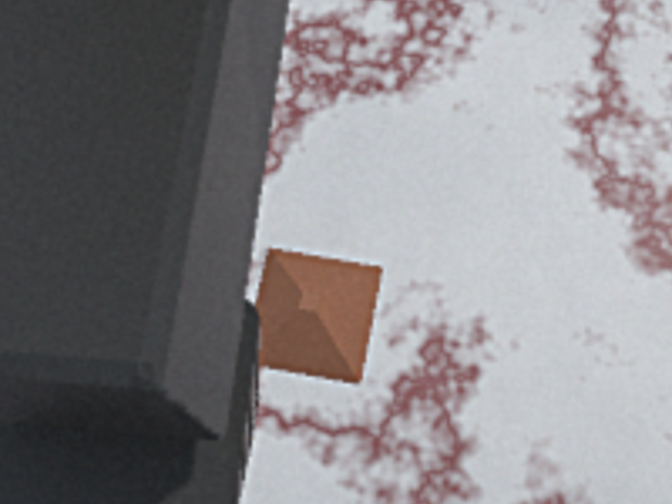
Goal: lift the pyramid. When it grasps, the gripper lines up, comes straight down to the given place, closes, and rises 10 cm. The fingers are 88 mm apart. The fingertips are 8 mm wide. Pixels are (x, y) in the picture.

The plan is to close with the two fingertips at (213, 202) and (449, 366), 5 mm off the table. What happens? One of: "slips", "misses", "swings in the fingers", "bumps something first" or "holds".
slips
